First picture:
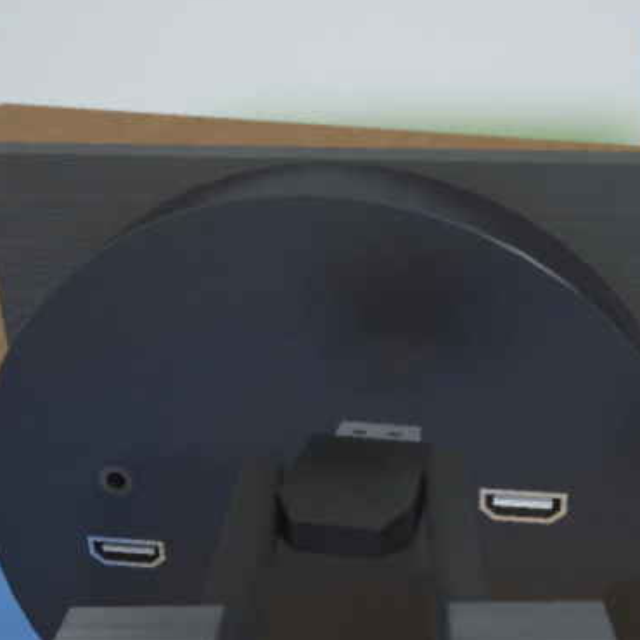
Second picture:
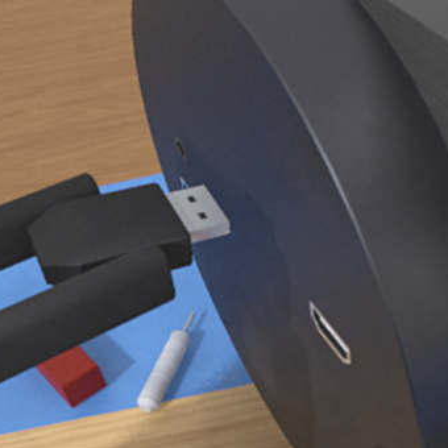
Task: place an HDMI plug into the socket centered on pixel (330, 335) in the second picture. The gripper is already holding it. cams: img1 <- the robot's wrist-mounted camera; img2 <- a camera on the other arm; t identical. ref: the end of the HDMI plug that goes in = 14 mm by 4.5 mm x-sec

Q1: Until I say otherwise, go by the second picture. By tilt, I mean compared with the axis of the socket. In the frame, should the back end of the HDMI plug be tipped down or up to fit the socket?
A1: down
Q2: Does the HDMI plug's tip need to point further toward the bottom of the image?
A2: No
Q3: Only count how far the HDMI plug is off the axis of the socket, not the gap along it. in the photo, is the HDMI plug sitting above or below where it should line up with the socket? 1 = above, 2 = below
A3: 1
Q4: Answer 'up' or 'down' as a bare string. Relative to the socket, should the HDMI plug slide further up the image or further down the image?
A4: down
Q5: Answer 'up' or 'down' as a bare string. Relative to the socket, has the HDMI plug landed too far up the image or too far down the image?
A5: up
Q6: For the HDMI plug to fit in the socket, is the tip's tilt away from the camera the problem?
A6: Yes
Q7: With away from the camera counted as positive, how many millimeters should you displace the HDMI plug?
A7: -3.8 mm
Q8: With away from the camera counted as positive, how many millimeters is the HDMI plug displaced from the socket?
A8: 3.8 mm
